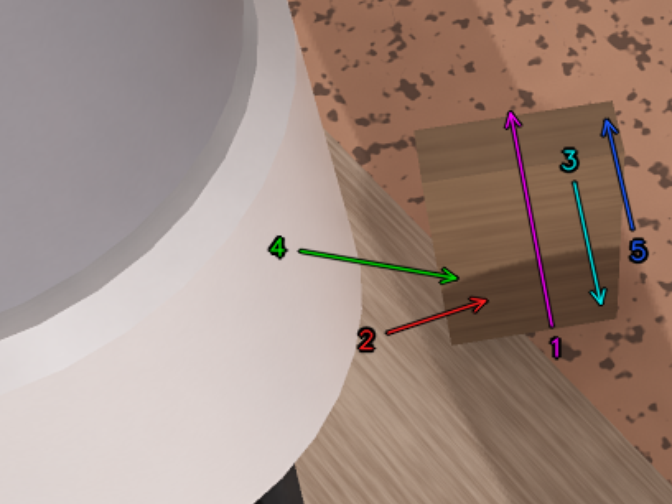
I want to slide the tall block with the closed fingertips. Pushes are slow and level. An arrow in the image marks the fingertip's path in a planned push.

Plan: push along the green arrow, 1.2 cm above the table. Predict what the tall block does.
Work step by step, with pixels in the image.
The push goes from (300, 251) to (455, 278).
In the image, it goes mostly right.
The center of mass is at (525, 233). Projected to the push's height, it's at (529, 290).
The push's line passes through the center of mass.
Pushing right, through the center of mass, slides it with almost no turn.
Answer: It slides along with almost no turn.
